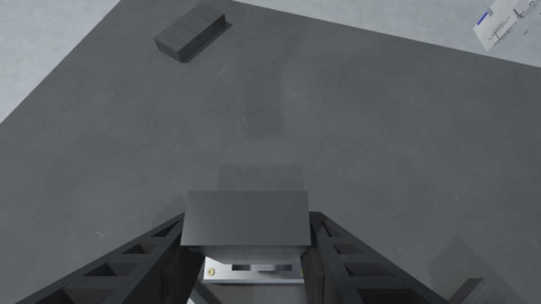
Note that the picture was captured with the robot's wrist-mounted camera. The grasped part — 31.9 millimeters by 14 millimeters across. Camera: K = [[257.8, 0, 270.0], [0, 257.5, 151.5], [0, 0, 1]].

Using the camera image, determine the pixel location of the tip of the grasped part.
[257, 249]
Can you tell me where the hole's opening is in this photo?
[261, 255]
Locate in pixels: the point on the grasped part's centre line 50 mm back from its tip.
[251, 230]
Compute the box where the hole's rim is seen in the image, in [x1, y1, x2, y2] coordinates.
[231, 240, 292, 270]
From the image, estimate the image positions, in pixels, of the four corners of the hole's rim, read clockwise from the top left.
[233, 240], [290, 240], [292, 270], [231, 270]
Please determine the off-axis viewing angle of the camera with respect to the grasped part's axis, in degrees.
7°
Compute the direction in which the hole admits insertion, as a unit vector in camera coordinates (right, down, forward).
[0.00, 0.45, 0.89]
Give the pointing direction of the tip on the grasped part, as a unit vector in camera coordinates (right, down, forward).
[0.00, 0.46, 0.89]
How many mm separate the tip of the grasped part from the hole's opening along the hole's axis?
Can't tell exactly when looking along the axis: probably 23 to 41 mm. A side view would settle it.
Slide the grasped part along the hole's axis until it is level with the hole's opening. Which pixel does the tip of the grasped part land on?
[260, 254]
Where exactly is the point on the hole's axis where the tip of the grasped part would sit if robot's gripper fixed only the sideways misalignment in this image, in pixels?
[260, 249]
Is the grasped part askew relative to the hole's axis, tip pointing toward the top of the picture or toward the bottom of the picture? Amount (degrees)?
0°
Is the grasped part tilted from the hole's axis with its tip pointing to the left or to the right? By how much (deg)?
0°
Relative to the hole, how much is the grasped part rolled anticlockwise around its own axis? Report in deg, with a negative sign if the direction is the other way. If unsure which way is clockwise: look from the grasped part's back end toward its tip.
0
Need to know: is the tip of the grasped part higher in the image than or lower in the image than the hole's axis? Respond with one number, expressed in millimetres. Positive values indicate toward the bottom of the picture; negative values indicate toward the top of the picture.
0
